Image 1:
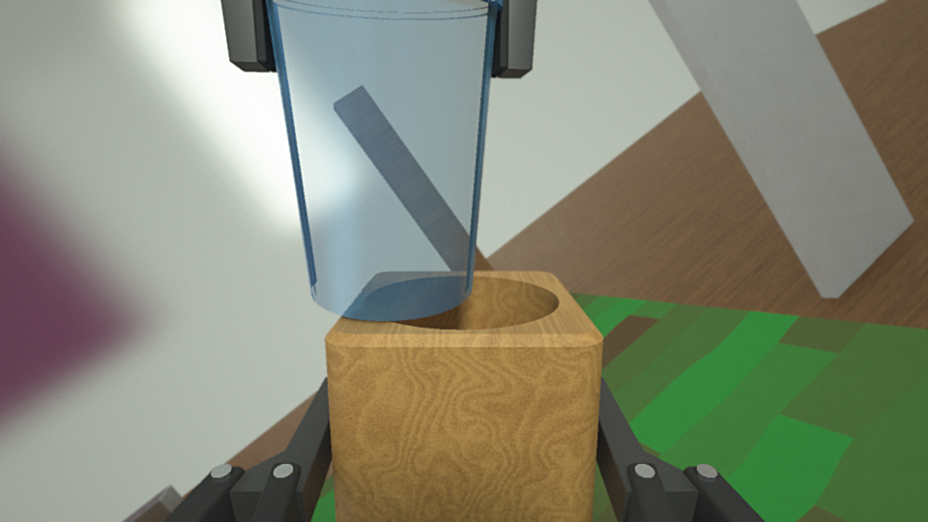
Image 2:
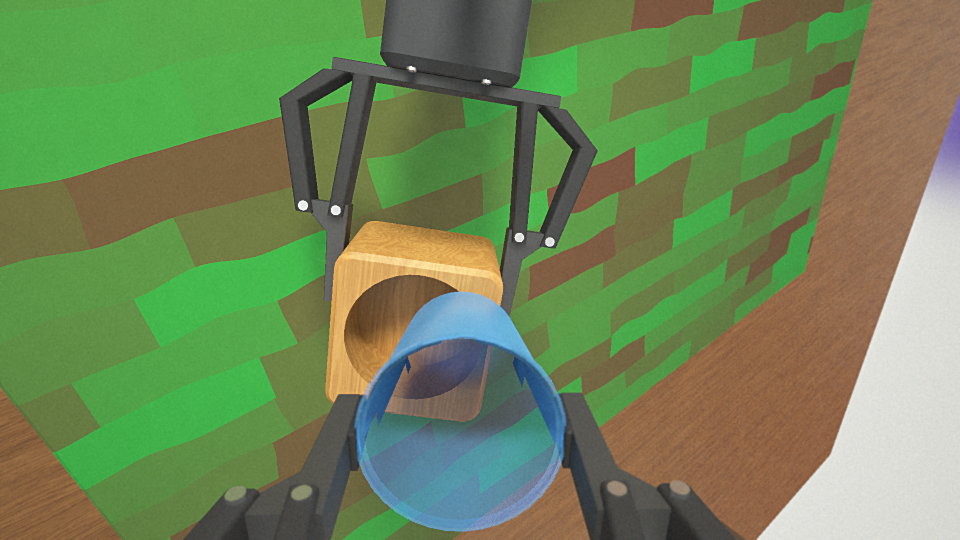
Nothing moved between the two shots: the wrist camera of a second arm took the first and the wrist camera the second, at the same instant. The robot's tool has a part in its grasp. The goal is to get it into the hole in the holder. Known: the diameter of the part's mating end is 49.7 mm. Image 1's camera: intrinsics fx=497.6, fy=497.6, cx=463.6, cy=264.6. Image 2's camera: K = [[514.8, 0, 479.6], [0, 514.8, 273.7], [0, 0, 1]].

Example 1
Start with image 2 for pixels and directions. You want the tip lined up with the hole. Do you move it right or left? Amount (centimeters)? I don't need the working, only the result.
Left, 2.14 cm
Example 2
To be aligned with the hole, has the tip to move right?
No
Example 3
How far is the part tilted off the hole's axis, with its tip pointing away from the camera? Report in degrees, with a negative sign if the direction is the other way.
8
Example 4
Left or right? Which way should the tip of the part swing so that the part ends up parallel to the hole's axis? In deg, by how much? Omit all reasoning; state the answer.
Left, 1°
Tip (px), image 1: [393, 285]
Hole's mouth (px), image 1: [461, 297]
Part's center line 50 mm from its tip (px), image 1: [388, 119]
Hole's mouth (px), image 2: [413, 339]
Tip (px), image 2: [461, 346]
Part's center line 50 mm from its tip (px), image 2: [461, 393]
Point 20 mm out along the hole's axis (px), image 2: [409, 361]
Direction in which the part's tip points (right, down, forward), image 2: [-0.03, -0.18, 0.98]
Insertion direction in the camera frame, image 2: [-0.03, -0.33, 0.94]
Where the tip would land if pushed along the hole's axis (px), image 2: [461, 341]
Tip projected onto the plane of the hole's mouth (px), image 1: [393, 299]
